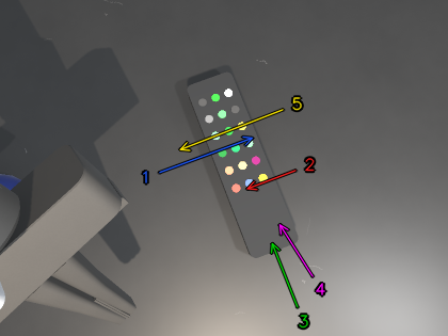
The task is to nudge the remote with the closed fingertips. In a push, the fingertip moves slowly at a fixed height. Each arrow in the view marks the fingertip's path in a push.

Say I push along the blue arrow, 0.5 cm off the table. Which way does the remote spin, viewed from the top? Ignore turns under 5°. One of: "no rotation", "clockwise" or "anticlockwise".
clockwise
